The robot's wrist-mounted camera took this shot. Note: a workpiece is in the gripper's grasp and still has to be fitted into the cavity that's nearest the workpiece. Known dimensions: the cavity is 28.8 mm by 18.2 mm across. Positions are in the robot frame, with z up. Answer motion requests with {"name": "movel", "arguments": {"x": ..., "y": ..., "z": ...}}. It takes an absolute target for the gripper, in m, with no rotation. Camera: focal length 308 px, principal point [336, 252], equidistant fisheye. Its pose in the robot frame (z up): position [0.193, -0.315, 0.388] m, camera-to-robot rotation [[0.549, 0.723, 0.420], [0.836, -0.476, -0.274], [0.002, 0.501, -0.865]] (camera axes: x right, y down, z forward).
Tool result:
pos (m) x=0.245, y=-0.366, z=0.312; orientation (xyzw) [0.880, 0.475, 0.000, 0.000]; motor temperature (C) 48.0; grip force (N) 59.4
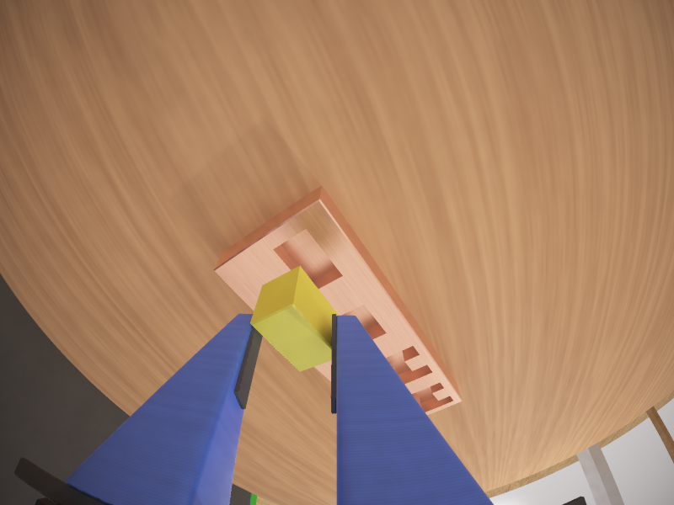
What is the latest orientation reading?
[0.880, 0.475, 0.000, 0.000]
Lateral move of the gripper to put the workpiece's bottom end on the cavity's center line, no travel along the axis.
{"name": "movel", "arguments": {"x": 0.246, "y": -0.366, "z": 0.312}}
